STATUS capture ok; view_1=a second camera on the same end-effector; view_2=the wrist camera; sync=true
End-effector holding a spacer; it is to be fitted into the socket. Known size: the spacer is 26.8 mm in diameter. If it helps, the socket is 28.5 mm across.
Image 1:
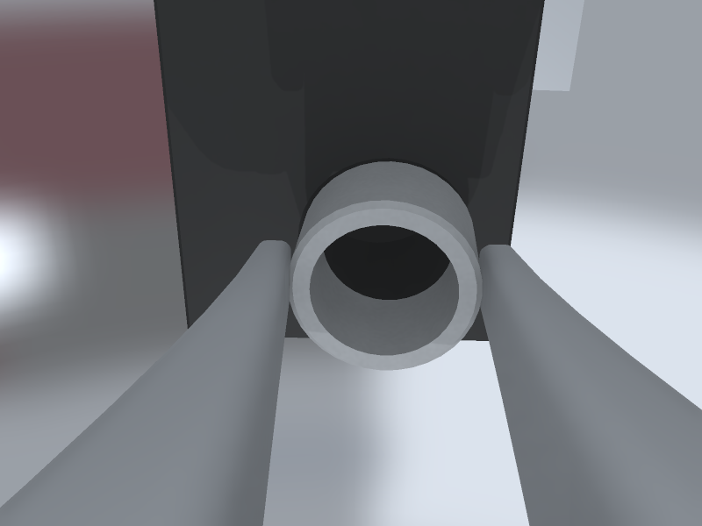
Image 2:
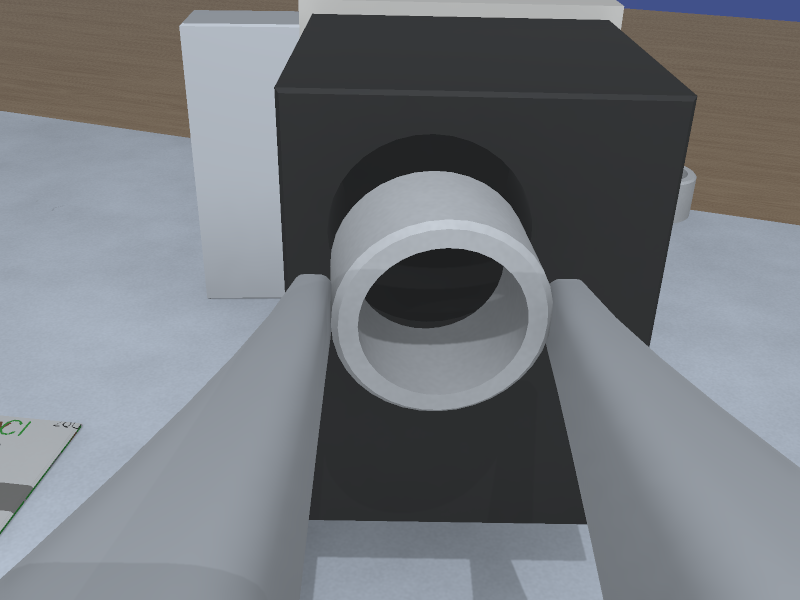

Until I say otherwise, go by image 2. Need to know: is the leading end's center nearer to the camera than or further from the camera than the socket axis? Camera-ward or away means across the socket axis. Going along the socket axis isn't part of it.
Further
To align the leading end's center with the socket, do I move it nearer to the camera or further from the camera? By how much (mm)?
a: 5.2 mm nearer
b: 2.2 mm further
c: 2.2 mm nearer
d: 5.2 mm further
c
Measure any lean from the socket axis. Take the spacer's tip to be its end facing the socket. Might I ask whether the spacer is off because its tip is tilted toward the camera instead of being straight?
Yes
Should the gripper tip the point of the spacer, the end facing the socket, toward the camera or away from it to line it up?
Away from it
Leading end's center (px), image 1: x=387, y=243
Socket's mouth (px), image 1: x=385, y=240
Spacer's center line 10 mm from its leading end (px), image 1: x=385, y=273
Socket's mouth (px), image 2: x=429, y=233
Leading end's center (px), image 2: x=429, y=264
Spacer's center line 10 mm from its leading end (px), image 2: x=438, y=301
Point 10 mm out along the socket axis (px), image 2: x=431, y=265
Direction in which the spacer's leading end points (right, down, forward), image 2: [-0.08, -0.50, 0.86]
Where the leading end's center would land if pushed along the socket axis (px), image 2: x=428, y=247
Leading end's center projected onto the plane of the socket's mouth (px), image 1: x=386, y=228
